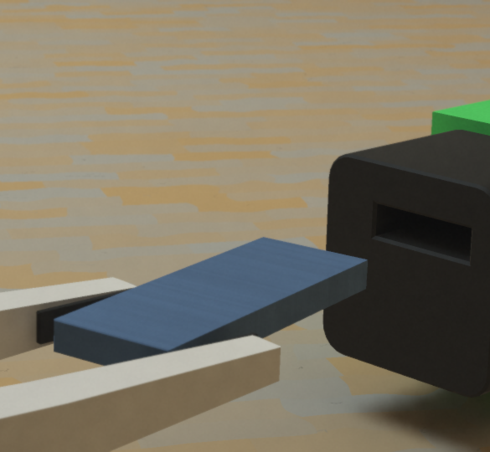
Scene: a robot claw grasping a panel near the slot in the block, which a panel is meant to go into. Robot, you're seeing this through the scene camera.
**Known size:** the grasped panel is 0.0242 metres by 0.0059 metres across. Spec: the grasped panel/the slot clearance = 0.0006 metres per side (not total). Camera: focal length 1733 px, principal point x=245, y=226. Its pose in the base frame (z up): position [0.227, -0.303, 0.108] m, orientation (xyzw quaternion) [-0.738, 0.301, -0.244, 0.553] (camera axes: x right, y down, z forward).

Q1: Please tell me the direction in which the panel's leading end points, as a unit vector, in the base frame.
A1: [0.98, 0.20, -0.01]
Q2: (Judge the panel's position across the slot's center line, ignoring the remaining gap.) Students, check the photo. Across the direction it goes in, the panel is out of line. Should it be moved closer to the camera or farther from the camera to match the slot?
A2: Closer
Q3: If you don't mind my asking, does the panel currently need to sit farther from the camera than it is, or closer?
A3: closer
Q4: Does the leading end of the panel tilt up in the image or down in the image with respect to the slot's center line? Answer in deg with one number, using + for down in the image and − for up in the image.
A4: -4
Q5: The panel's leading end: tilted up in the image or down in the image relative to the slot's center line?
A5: up
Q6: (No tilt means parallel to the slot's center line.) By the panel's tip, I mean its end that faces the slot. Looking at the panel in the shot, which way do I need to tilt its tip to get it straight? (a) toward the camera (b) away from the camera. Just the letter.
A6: a
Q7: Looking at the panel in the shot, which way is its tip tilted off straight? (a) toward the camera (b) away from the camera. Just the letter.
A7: b
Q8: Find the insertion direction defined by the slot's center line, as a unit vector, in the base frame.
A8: [1.00, 0.00, 0.00]
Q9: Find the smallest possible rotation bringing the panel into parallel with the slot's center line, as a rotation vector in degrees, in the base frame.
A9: [0, 0, -11]
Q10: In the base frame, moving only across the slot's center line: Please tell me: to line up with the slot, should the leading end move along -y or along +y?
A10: -y
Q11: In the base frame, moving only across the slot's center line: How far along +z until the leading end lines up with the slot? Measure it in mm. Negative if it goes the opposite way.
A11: 0.5
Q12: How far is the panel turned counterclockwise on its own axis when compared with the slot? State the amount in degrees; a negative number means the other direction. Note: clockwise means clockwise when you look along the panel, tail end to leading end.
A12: -1
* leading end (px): x=314, y=262
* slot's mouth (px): x=420, y=232
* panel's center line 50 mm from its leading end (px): x=168, y=325
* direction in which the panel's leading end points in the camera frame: [0.54, -0.21, 0.81]
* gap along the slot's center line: 32.2 mm
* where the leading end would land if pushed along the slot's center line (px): x=416, y=233
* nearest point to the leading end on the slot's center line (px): x=318, y=261
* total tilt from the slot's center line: 11 degrees
